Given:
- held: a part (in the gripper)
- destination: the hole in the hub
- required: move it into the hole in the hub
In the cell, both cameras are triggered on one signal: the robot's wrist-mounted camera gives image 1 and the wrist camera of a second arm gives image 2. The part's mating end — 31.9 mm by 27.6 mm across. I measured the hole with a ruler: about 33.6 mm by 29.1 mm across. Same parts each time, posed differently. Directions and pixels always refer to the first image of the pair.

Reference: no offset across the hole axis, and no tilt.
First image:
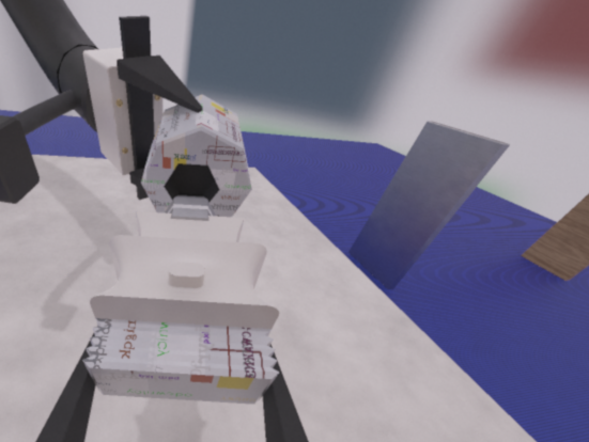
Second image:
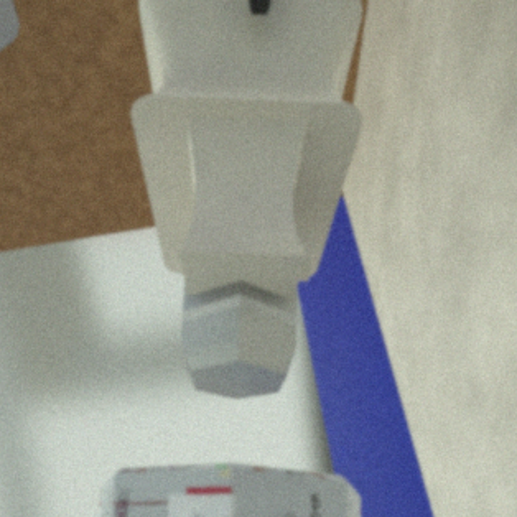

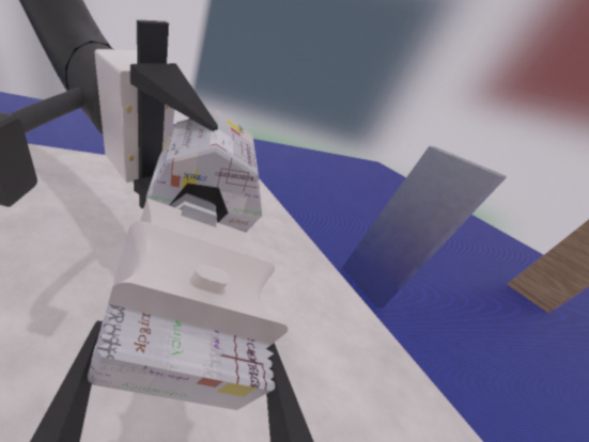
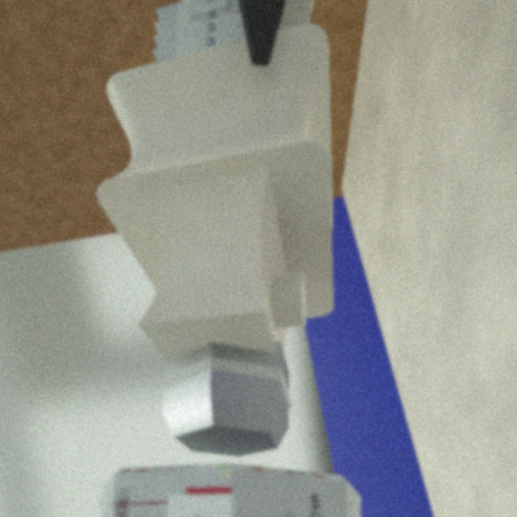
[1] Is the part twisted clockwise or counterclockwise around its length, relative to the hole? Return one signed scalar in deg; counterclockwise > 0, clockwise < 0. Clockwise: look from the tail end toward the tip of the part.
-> -14
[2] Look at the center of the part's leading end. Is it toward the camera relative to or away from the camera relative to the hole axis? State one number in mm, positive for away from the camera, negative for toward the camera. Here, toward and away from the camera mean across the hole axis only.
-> -2
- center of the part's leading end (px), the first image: (190, 215)
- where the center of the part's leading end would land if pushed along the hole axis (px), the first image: (192, 204)

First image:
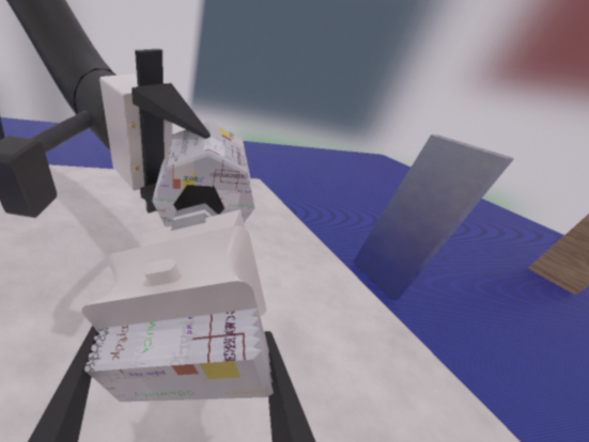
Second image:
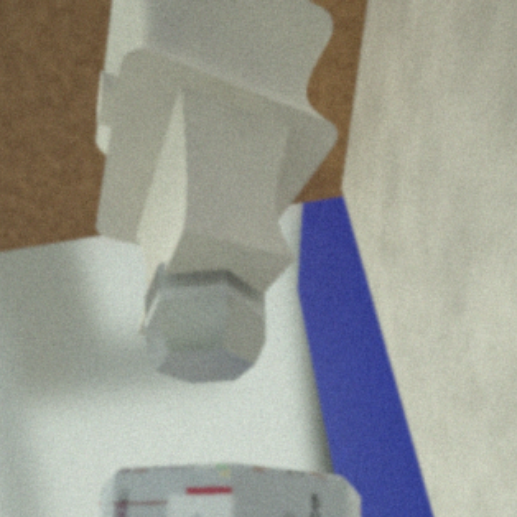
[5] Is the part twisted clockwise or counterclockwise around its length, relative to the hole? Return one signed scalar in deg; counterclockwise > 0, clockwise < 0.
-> 22
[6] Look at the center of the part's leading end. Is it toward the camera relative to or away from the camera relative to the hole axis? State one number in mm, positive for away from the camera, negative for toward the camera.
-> -8
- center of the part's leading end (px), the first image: (199, 224)
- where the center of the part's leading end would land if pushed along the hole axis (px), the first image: (201, 194)
